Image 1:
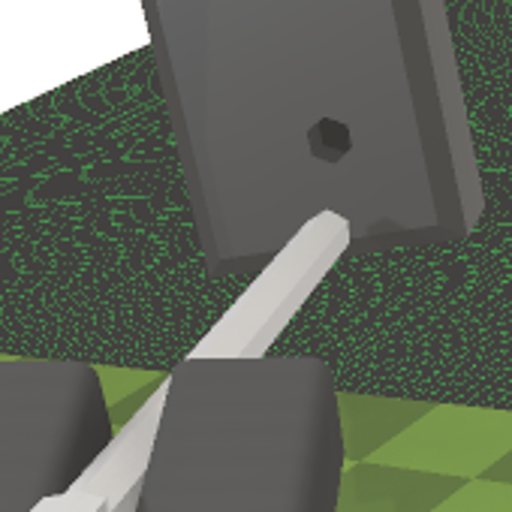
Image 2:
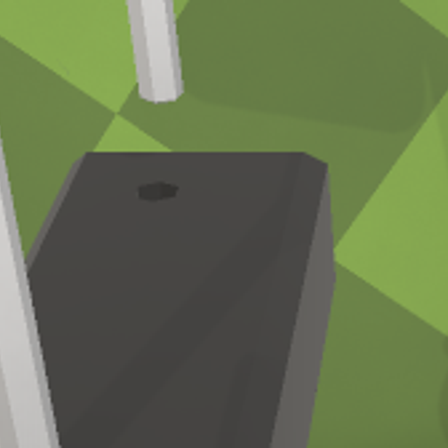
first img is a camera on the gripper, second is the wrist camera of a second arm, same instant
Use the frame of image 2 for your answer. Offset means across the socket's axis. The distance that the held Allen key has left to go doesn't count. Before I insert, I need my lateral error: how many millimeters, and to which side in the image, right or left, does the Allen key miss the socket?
2 mm, right

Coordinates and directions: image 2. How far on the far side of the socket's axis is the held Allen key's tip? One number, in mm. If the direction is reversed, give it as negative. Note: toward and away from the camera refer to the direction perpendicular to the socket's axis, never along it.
7

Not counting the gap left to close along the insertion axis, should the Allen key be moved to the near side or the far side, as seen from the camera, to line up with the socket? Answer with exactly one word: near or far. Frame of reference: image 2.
near

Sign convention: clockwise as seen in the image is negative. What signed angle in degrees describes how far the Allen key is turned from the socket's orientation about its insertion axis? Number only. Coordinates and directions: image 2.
-9.5

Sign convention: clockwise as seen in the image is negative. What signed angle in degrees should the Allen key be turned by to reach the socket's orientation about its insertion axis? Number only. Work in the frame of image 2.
9.5
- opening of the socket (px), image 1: (329, 140)
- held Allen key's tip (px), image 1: (329, 231)
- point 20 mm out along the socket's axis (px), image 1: (284, 185)
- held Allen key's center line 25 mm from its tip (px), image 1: (269, 303)
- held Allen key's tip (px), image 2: (162, 96)
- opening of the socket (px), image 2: (156, 191)
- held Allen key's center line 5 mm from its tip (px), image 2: (155, 47)
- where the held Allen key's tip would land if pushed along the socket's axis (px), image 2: (170, 161)
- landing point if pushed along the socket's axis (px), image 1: (343, 214)

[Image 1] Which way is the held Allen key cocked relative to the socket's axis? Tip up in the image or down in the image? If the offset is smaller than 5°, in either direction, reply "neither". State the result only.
neither
